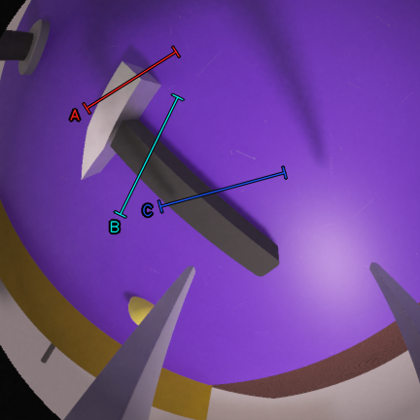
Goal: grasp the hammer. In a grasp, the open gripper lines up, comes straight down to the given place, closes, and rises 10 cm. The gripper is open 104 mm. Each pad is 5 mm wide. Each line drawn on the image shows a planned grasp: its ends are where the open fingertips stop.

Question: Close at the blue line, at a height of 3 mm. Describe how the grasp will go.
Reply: It swings in the fingers, since they grip too far from its center of mass.
